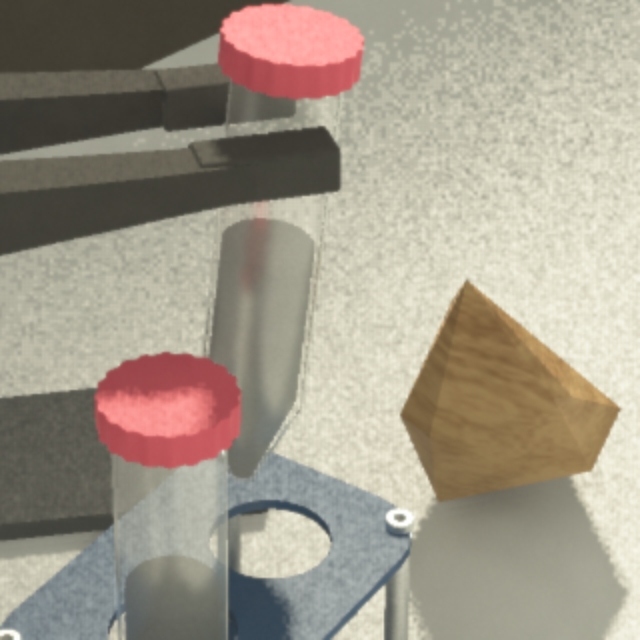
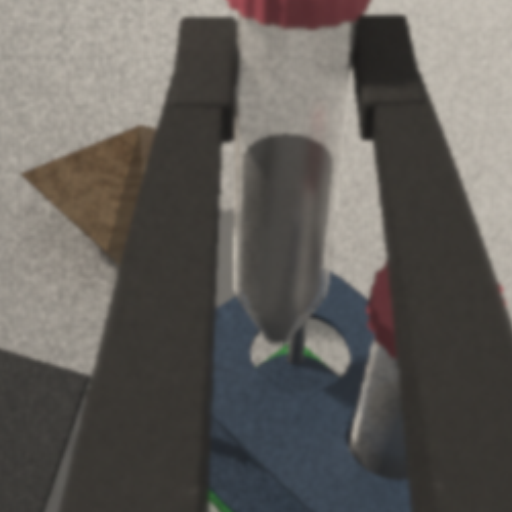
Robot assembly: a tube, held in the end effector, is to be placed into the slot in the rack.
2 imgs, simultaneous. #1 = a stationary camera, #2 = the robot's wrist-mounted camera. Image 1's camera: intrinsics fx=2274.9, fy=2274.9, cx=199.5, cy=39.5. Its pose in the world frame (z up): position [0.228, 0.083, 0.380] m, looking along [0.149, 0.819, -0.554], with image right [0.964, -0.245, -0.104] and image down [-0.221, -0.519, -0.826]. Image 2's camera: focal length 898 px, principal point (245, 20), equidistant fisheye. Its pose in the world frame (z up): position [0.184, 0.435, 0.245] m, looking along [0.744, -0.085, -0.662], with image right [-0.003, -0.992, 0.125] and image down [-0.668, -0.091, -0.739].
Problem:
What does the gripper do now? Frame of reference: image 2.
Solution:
Swing the tube's rear end 6° towards the camera, pivoting on its tip. Move the tube 5.9 mm right and 4.8 mm away from the camera. Then guide it straight in.
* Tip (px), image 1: (241, 474)
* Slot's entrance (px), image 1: (270, 538)
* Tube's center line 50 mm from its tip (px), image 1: (266, 256)
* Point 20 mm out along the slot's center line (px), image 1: (270, 455)
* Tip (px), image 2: (276, 338)
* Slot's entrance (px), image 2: (300, 350)
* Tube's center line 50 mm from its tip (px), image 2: (287, 172)
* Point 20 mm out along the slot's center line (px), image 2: (306, 302)
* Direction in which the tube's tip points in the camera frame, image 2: [-0.02, 0.87, 0.49]
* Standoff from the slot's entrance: 11.5 mm
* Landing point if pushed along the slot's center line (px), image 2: (274, 364)
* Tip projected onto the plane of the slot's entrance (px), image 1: (241, 521)
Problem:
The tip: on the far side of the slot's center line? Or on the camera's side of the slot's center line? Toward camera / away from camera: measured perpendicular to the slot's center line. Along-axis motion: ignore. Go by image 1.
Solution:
Far side
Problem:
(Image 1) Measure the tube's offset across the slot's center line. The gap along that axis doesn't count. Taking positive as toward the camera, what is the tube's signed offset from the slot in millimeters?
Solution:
-5.2 mm
